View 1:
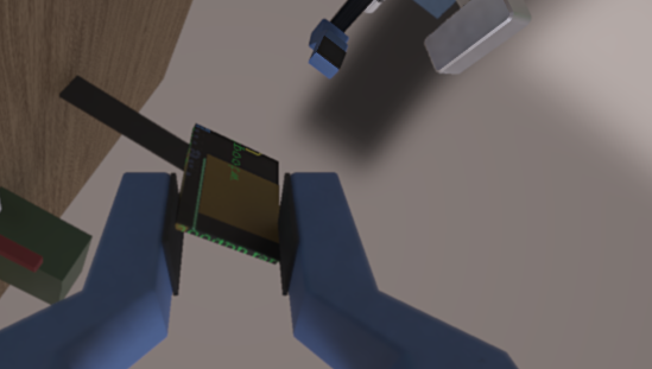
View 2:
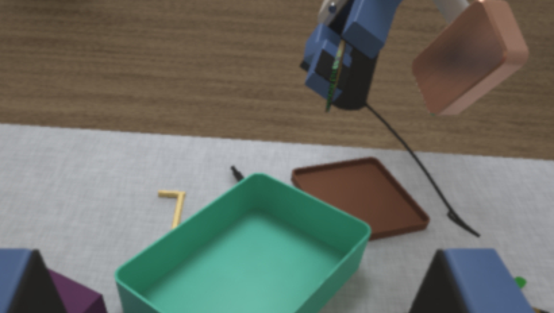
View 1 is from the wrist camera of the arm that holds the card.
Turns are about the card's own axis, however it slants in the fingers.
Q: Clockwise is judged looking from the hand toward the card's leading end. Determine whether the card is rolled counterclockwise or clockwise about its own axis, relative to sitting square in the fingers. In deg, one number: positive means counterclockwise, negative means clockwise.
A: -27.7
